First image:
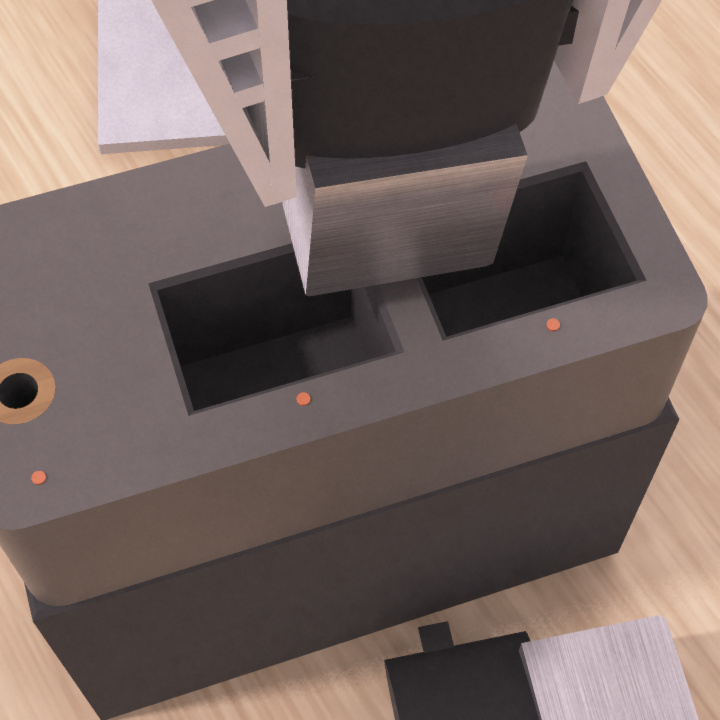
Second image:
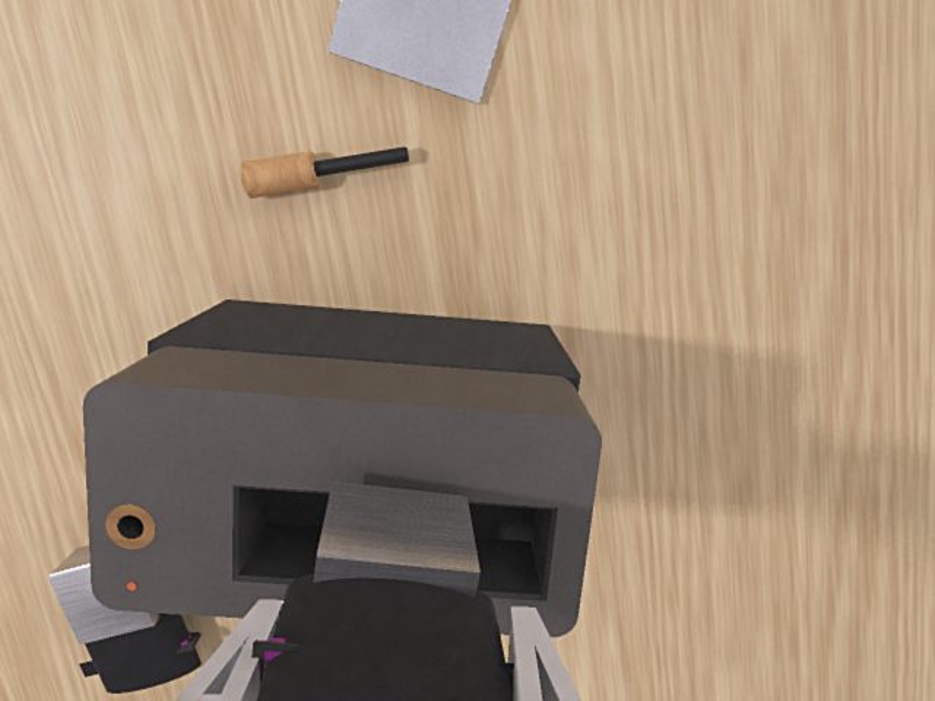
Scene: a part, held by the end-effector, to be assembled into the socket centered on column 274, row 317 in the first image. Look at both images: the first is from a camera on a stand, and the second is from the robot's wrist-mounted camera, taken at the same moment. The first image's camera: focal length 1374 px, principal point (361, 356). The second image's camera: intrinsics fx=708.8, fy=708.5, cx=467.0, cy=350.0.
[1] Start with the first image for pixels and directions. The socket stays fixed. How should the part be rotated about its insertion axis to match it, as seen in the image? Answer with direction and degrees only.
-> counterclockwise 5 degrees
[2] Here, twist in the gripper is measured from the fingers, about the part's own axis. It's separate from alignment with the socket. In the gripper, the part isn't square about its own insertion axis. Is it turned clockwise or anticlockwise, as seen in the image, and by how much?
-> clockwise, 8°
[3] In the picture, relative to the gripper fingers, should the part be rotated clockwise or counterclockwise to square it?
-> It should be rotated counterclockwise.
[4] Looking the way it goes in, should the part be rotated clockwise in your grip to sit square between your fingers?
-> No
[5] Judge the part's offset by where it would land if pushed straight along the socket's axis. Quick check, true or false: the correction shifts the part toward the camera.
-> True
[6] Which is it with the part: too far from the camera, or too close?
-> Too far from the camera, 12.0 mm.
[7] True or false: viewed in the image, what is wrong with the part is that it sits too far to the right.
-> True
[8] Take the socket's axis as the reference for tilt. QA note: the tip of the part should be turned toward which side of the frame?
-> Right
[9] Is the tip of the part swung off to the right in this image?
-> No.
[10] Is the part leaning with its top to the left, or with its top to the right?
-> Top to the right
